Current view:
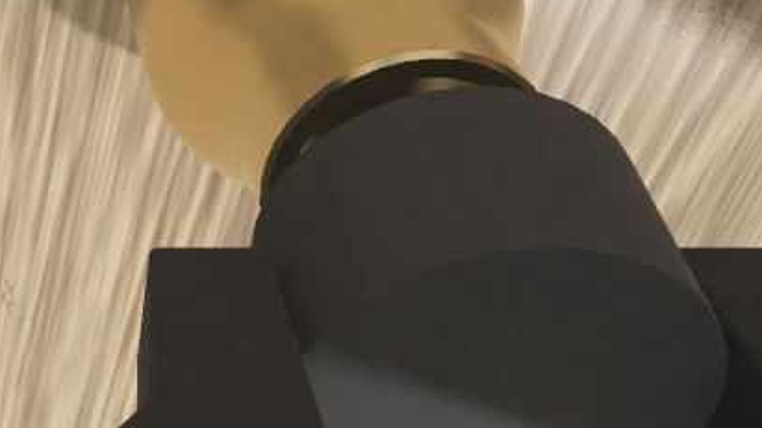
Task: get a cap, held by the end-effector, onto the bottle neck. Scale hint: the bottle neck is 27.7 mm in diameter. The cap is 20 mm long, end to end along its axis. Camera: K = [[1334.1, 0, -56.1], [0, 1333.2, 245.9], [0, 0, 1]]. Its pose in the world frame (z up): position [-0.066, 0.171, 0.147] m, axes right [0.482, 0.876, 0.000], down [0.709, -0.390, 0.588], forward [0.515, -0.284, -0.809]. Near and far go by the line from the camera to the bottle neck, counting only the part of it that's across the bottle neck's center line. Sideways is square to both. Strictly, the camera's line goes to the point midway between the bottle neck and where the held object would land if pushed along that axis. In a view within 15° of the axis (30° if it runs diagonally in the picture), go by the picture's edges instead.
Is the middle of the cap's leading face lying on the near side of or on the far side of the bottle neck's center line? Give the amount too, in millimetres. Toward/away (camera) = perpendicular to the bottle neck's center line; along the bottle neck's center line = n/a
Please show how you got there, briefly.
Leading end at (438, 237), bottle neck at (408, 183)
Gap along the axis ≈ 9.4 mm
Pushed straight on, it lands at (409, 179)
Its miss has a component of 2.6 px to the near side
Scale that way ≈ 8.39 px/mm
Offset = 2.6 / 8.39 = 0.3 mm
So: Near side, 0.3 mm
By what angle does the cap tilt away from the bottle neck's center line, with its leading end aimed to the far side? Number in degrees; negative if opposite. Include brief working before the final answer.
Leading end at (438, 237)
10 mm back along its center line: (465, 316)
If it were straight, that would be at (475, 307)
The difference has a component of 4.9 px to the far side
At about 8.91 px/mm, that's 4.9 / 8.91 = 0.5 mm
Its rear end leans asin(0.5 / 10) = 3° that way, so its leading end points to the near side
So: -3
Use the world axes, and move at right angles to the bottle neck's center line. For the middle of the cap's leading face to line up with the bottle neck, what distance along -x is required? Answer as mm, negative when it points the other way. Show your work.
Move right ≈ -0.2 mm, along [-0.06, 1.00, 0.00]
Move to the far side ≈ 0.3 mm, along [1.00, 0.06, 0.00]
x: -0.2 × -0.06 + 0.3 × 1.0 = 0.3 mm
So: -0.3
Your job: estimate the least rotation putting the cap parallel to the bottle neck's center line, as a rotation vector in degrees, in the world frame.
[-5, -4, 0]
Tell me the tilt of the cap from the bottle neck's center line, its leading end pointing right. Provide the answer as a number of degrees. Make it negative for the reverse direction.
5
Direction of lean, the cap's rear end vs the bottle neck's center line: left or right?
Left
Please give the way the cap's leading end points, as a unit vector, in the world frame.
[-0.06, 0.09, -0.99]
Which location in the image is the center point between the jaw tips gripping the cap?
(452, 309)
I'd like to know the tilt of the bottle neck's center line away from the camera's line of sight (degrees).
38 deg
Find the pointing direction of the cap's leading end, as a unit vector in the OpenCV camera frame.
[0.05, -0.66, 0.75]
